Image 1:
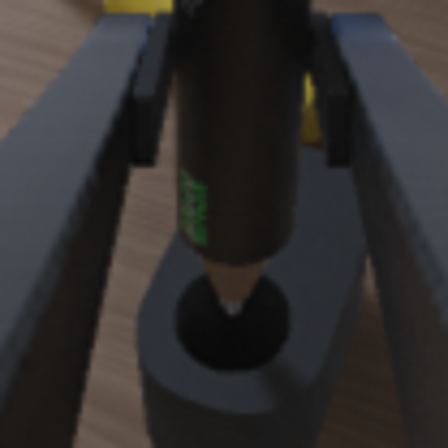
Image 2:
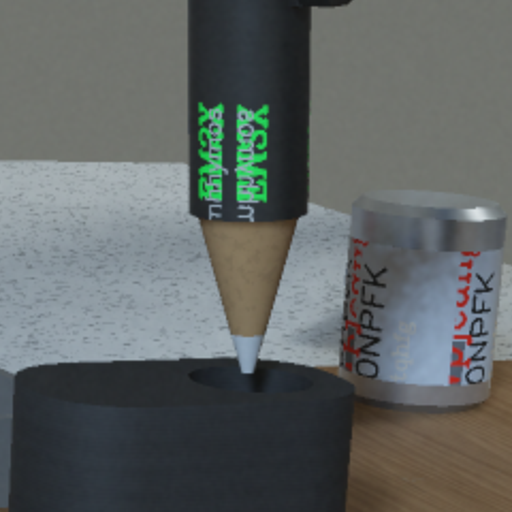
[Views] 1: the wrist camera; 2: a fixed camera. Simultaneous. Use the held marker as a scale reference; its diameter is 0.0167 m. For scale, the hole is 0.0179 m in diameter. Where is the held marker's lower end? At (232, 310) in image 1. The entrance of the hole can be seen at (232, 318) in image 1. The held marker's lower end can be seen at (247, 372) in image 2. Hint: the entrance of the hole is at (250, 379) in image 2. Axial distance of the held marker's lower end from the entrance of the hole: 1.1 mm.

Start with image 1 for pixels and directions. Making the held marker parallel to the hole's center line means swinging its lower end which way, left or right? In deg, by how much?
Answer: right, 1°
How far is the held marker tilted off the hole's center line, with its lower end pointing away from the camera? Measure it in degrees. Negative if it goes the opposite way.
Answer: -4
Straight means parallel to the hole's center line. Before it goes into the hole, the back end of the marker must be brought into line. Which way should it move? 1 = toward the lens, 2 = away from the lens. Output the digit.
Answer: 1
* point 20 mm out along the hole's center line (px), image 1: (232, 246)
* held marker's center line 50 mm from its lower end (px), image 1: (240, 82)
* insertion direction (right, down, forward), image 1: [0.00, 0.70, 0.71]
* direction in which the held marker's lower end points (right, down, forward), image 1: [-0.02, 0.75, 0.66]
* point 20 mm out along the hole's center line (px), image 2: (260, 239)
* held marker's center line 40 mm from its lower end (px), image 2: (249, 86)
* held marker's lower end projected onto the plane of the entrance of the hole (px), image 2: (247, 379)
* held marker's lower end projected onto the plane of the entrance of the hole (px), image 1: (232, 313)
